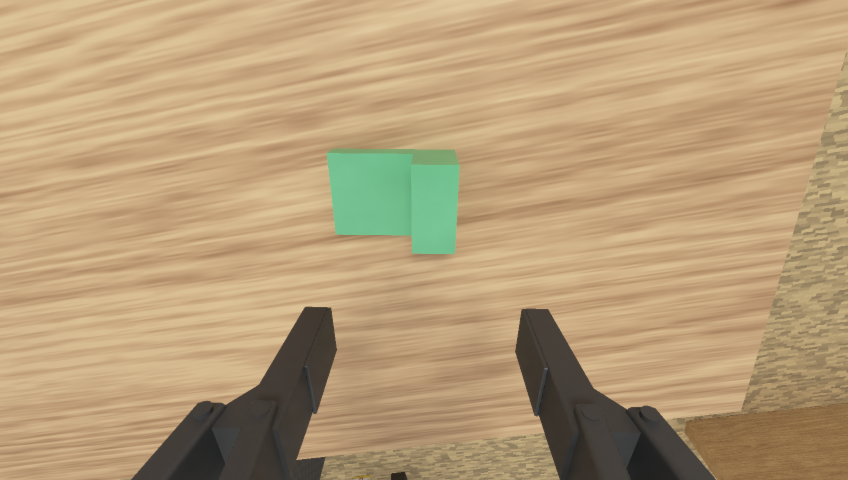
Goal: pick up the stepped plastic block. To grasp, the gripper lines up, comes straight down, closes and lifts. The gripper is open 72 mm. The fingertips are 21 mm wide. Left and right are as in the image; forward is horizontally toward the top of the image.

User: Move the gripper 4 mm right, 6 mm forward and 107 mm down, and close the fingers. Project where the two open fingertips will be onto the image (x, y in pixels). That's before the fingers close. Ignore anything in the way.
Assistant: (377, 213) and (488, 213)

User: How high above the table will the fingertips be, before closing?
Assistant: 35 mm

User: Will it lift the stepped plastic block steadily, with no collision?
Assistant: Yes
